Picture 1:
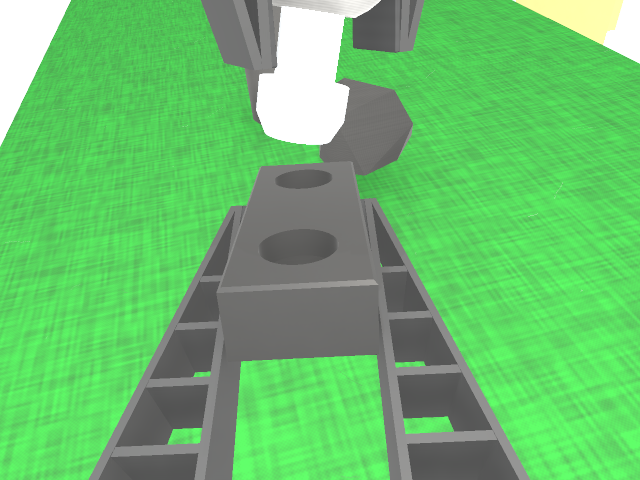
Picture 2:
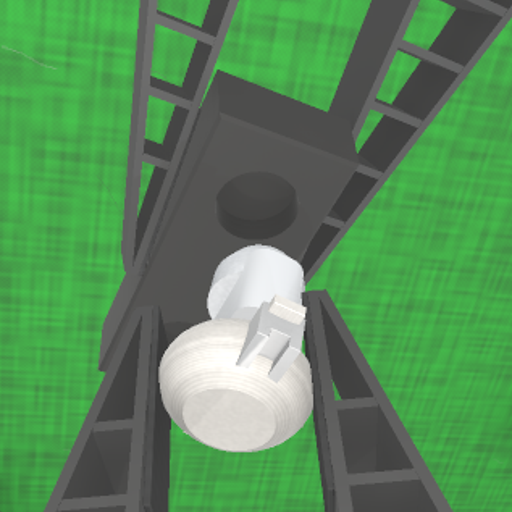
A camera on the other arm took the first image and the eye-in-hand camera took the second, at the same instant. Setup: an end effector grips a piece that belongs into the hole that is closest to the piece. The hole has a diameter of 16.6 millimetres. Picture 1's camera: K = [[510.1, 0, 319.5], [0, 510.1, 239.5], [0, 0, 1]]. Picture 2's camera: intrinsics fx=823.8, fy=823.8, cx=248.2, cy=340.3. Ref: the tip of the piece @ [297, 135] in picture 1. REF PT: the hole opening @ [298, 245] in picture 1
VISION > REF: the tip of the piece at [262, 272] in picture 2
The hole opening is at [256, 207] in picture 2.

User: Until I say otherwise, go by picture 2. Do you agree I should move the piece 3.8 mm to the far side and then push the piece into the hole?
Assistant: Not yet. Swing the piece's tail end 11° right and 4° to the far side, pivoting on its leading end. Then make that move, and slide it straight in.
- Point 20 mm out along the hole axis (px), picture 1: [290, 150]
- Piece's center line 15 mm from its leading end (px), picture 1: [309, 47]
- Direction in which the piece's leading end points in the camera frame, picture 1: [-0.14, 0.91, 0.39]
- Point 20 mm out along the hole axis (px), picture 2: [262, 275]
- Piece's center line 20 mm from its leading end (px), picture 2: [244, 353]
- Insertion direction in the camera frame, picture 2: [-0.04, -0.72, 0.69]
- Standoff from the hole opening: 23.4 mm
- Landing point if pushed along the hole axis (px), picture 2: [255, 191]
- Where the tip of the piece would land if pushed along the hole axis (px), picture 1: [306, 252]
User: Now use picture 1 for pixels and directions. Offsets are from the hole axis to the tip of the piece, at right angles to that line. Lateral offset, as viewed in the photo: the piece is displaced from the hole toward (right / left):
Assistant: Right
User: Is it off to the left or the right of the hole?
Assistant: right
